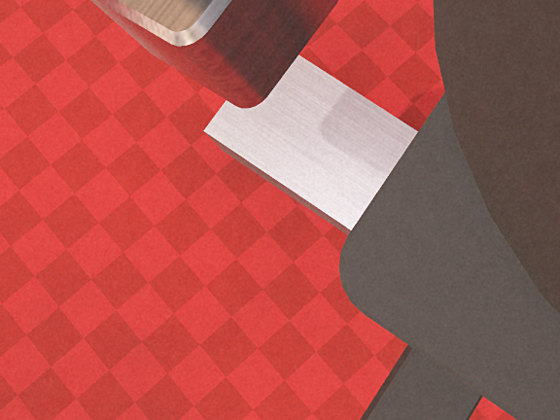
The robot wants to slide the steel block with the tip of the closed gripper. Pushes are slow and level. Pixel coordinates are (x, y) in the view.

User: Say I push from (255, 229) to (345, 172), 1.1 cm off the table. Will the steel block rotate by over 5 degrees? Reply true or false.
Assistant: true
